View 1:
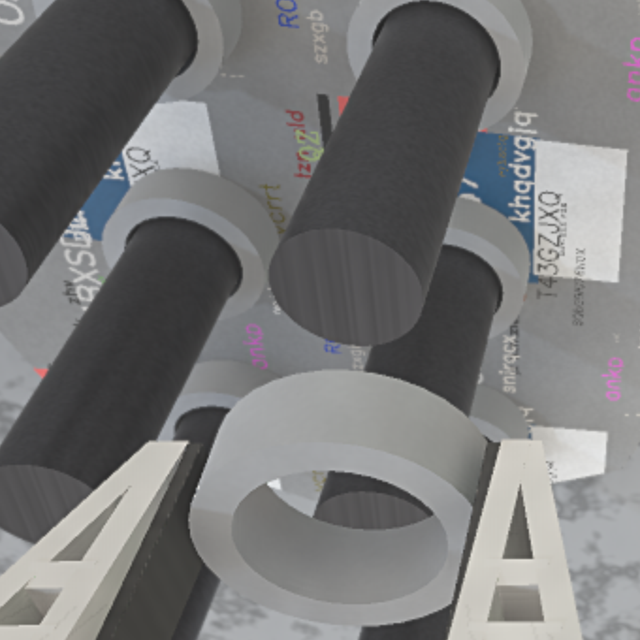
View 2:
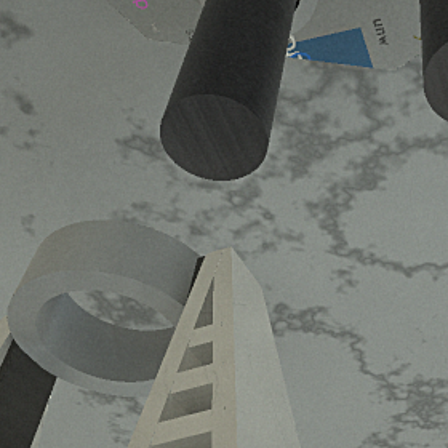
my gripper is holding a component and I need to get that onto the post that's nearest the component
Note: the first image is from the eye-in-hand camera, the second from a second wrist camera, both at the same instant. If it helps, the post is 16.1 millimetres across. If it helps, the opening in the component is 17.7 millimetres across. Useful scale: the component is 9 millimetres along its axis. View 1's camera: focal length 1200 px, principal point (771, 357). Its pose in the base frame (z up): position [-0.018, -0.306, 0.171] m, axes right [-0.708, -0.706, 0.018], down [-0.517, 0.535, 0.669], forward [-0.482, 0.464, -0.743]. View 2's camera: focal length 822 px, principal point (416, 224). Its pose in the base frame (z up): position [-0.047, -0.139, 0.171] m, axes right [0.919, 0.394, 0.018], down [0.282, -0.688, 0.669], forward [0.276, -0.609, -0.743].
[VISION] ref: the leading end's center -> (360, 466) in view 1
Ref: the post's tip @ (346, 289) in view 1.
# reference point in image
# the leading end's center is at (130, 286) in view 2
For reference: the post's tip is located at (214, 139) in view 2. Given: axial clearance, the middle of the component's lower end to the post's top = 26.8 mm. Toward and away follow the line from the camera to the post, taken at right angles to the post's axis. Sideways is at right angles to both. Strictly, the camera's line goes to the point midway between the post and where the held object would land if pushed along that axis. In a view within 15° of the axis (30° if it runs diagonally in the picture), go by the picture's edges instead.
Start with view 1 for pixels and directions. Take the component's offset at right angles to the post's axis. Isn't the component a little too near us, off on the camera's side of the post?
Yes
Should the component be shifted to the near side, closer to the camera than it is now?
No
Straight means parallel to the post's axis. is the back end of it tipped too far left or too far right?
right
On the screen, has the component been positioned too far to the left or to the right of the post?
It has been positioned too far to the right.
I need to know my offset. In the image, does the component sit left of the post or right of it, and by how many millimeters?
Right of it, 6.7 mm
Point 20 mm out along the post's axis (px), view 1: (294, 421)
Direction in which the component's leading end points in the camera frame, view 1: [-0.07, -0.67, 0.74]
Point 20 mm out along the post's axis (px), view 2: (189, 228)
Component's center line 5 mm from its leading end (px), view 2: (119, 316)
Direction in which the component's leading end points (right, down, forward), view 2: [0.03, -0.68, 0.73]
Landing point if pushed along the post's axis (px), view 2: (172, 160)
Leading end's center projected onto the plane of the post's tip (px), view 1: (419, 281)
